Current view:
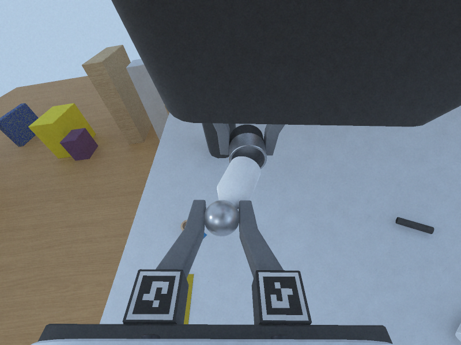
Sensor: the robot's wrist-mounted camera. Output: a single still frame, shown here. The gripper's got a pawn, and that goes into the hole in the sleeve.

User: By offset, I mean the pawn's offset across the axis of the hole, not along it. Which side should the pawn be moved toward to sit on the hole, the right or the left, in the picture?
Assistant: right
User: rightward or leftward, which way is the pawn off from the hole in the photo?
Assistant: leftward
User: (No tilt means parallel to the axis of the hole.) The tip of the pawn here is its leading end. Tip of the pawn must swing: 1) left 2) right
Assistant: 1
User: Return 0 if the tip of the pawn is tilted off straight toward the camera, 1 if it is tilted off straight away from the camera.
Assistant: 1
